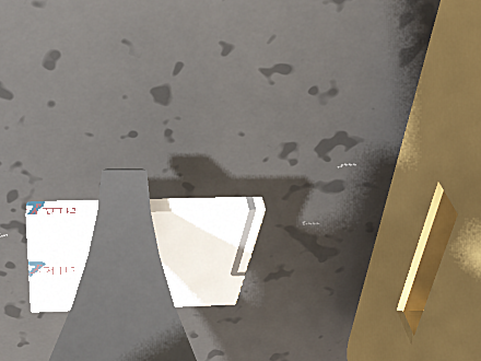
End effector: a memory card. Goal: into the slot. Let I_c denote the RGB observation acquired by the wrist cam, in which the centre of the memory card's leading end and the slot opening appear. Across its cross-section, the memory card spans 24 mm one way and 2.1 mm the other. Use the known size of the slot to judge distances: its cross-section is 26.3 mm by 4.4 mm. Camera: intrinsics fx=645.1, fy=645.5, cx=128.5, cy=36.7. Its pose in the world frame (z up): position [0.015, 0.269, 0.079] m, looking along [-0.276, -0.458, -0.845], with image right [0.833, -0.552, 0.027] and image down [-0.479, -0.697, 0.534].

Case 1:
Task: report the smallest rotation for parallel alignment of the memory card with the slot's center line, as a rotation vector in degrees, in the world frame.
[-2, -3, 5]
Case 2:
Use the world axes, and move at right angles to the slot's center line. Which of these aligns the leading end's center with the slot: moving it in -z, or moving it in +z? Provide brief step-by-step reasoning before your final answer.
Move down in the image ≈ 2.6 mm, along [-0.33, -0.52, 0.79]
Move away from the camera ≈ -3.9 mm, along [-0.42, -0.67, -0.62]
z: 2.6 × 0.79 + -3.9 × -0.62 = 4.5 mm
Final answer: +z
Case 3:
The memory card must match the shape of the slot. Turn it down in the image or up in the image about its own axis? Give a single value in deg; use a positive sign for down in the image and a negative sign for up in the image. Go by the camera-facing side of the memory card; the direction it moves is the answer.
-6
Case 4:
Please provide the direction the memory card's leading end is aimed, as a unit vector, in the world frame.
[0.80, -0.60, -0.06]
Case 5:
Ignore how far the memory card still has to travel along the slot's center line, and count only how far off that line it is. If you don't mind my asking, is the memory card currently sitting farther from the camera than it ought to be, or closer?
farther
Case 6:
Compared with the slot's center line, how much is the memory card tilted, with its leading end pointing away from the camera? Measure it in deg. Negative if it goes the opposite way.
6
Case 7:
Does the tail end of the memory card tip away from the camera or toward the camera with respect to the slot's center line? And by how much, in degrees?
6 degrees toward
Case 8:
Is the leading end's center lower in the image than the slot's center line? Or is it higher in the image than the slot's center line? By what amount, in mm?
2.6 mm higher
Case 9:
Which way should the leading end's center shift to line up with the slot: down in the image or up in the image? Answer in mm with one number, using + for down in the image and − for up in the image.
2.6
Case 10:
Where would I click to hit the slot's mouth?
x=424, y=267
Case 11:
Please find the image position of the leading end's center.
x=248, y=254
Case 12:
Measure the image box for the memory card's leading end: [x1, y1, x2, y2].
[233, 196, 266, 304]
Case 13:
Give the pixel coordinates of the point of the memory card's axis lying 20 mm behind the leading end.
x=113, y=258
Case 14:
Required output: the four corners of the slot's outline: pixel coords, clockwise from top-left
x=439, y=188, x=454, y=213, x=410, y=337, x=399, y=311
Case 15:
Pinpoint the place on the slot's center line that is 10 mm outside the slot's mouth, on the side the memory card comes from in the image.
x=353, y=269
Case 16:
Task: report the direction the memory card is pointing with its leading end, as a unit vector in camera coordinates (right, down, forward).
[0.99, 0.01, 0.10]
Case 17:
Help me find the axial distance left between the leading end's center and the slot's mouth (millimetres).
23.8
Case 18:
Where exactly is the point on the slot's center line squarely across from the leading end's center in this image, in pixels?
x=255, y=273
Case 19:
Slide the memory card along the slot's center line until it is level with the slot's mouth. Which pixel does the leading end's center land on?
x=409, y=248
